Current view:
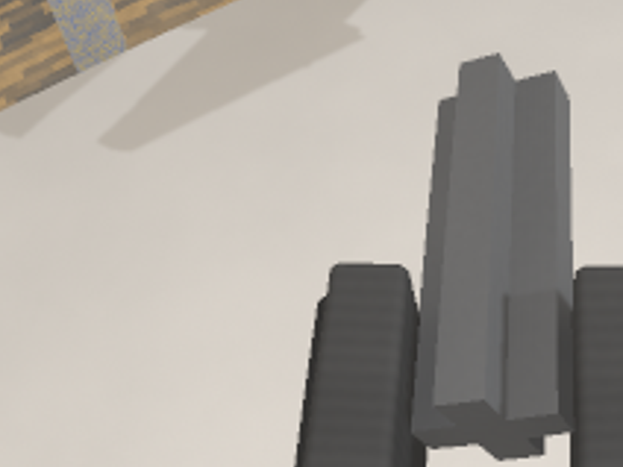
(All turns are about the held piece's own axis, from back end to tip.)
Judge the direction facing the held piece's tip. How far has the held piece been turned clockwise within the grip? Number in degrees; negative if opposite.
20.3
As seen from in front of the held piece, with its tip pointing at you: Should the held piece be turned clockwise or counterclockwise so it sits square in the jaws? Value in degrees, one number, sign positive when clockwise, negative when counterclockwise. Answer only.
-20.3
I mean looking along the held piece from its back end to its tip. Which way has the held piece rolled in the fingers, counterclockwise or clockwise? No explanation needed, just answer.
counterclockwise
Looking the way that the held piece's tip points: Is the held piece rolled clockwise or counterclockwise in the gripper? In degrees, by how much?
20.3° counterclockwise
